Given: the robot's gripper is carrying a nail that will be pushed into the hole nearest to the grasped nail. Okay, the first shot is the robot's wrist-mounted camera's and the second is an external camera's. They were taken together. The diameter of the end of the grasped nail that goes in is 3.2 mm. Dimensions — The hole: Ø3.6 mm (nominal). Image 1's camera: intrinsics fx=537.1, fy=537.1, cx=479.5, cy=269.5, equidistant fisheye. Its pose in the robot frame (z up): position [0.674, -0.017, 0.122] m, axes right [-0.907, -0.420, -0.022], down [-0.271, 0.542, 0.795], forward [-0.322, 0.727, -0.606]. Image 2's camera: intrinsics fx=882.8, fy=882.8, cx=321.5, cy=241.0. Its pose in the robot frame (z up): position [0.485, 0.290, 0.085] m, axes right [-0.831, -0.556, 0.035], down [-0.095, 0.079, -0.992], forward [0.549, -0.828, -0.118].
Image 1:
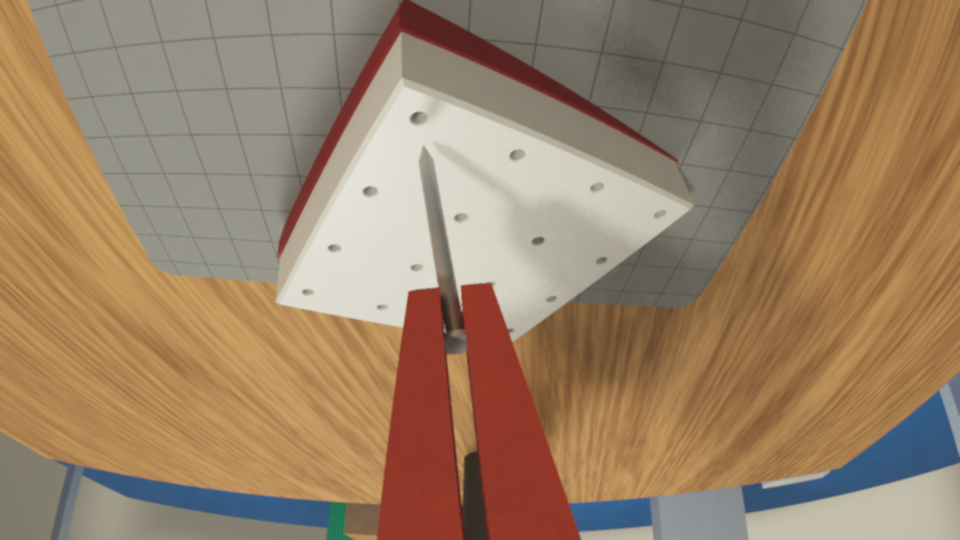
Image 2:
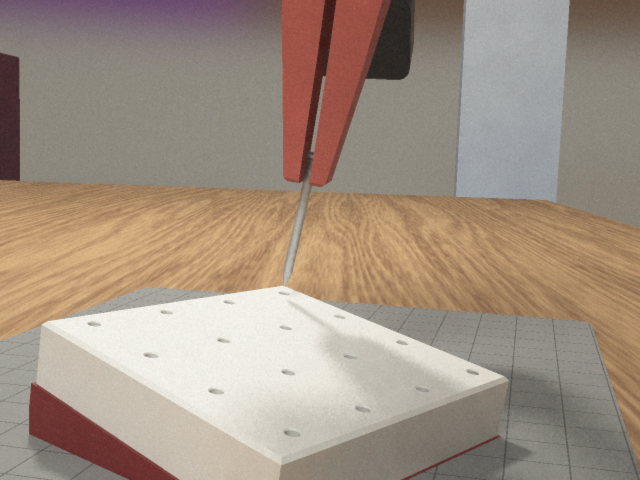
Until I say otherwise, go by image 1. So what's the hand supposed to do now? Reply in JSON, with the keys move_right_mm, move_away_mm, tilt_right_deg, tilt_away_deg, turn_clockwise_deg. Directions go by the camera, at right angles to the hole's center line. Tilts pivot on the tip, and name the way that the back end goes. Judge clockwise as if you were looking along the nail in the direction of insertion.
{"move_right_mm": -0.6, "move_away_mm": -4.4, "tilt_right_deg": -4, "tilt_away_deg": 0, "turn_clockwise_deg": 0}
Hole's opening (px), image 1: (419, 118)
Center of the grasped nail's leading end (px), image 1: (423, 145)
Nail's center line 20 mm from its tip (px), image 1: (435, 219)
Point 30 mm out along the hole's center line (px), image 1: (426, 234)
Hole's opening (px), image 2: (284, 293)
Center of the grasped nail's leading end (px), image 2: (284, 286)
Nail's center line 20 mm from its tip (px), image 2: (297, 229)
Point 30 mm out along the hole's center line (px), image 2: (297, 207)
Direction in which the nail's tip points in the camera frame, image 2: [-0.22, 0.95, 0.23]
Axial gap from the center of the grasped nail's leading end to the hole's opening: 3.7 mm
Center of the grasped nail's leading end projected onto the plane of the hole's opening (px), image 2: (282, 296)
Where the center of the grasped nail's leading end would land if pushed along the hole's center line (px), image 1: (422, 134)
